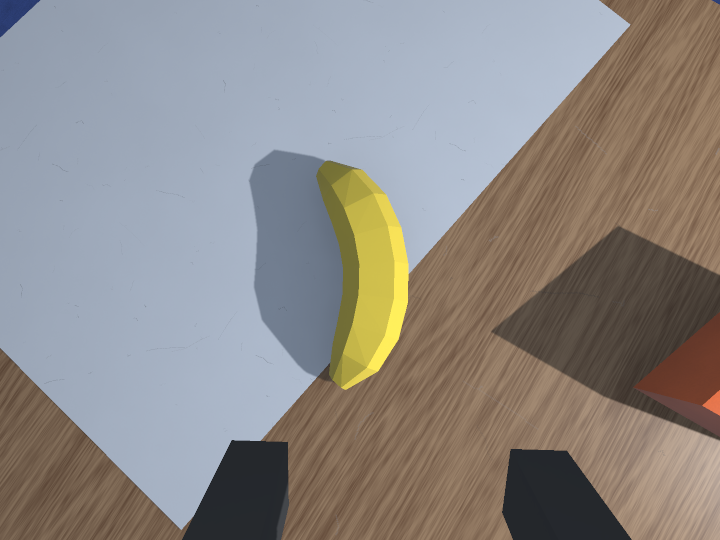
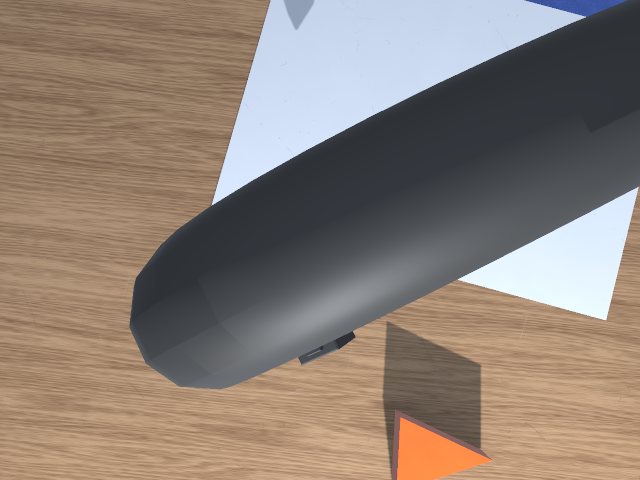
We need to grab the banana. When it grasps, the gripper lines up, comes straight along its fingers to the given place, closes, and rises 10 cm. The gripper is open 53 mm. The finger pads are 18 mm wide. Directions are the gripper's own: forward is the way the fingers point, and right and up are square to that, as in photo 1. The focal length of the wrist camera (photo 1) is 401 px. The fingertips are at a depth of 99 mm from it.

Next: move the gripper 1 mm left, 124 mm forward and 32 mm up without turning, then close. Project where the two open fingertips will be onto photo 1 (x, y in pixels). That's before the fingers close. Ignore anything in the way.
(330, 250) and (430, 253)

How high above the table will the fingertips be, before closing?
11 mm

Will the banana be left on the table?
No.

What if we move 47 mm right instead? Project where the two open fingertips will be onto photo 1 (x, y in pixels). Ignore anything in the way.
(478, 476) and (694, 483)

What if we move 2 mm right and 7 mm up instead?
(297, 444) and (516, 451)
